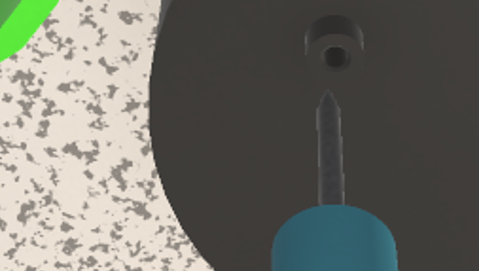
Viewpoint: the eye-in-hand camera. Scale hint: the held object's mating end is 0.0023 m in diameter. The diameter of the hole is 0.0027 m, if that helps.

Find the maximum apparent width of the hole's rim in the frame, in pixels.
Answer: 25

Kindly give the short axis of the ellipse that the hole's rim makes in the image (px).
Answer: 21

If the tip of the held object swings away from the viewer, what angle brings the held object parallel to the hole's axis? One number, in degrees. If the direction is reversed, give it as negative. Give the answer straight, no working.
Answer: 1

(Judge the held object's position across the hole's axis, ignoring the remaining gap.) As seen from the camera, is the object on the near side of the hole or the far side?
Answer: near

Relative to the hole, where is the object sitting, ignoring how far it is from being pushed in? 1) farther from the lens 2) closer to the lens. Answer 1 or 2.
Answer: 2

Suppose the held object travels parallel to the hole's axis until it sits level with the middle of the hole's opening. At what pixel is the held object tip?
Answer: (325, 49)

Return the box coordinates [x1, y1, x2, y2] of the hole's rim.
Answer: [323, 48, 347, 69]

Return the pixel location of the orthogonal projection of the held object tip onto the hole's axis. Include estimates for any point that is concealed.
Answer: (338, 100)

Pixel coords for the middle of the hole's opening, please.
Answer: (335, 58)

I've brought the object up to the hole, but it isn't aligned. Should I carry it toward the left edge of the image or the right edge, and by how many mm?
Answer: The right edge, 1 mm

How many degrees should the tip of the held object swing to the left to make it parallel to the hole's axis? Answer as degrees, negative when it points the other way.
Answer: 1

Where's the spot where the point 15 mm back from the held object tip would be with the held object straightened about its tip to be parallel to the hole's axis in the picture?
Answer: (333, 183)

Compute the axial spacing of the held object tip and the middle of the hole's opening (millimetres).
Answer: 8

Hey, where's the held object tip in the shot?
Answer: (327, 90)

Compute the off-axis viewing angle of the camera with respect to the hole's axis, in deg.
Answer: 34

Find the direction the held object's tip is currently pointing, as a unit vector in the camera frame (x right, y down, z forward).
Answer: [0.03, -0.43, 0.90]
